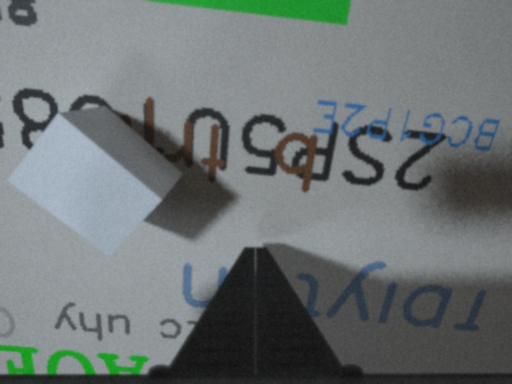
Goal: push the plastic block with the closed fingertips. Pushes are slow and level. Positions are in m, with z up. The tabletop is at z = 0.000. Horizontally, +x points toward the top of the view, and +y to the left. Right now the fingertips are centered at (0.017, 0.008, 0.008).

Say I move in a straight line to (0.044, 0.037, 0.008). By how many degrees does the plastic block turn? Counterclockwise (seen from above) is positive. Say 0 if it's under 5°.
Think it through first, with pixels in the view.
The push goes from (255, 253) to (165, 179).
In the view, it goes mostly left.
The center of mass is at (107, 176). Projected to the push's height, it's at (113, 172).
The push's line passes above the center of mass.
Pushing left, above the center of mass, turns it counterclockwise.
Answer: 9

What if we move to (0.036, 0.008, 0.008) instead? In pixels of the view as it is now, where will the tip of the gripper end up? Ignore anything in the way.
(255, 202)
